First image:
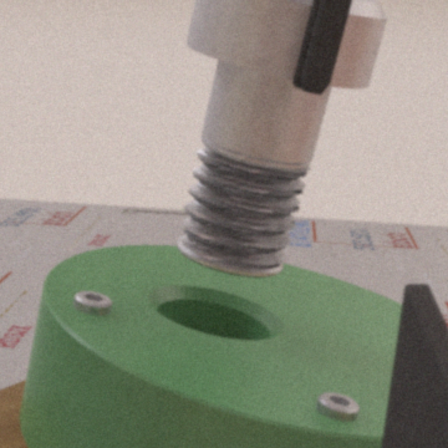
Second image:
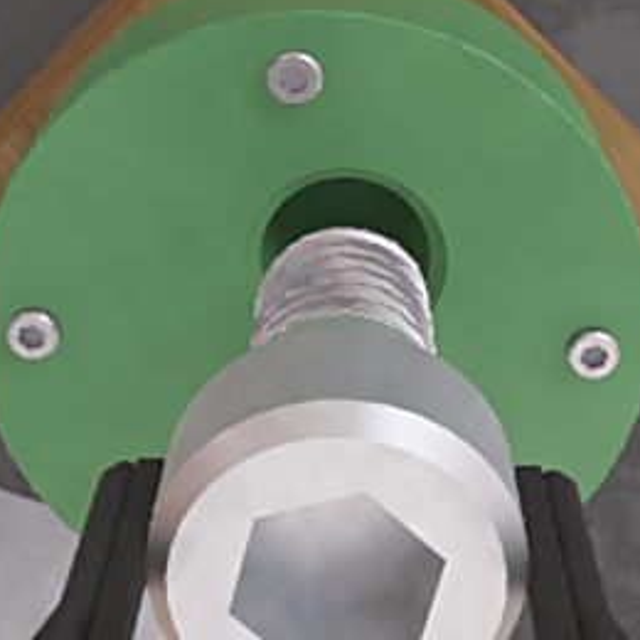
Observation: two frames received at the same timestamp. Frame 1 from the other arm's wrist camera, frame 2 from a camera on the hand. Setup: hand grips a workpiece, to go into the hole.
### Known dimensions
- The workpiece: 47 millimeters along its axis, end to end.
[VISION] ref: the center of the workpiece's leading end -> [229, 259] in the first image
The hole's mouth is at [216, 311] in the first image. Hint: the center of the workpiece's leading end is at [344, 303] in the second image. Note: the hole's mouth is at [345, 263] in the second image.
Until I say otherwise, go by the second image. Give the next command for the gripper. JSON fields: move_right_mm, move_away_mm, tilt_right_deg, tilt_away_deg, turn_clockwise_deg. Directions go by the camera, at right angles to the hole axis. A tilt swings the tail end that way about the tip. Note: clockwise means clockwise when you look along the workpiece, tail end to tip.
{"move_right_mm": 0.0, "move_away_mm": 0.0, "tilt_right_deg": 0, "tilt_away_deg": 0, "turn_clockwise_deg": 0}
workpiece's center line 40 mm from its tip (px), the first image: [285, 29]
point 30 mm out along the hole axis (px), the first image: [256, 149]
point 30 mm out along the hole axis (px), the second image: [341, 397]
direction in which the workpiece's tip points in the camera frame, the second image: [-0.01, -0.26, 0.96]
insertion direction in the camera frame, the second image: [-0.01, -0.26, 0.96]
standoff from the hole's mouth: 10 mm
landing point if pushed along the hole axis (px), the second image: [345, 263]
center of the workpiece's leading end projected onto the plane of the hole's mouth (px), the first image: [216, 311]
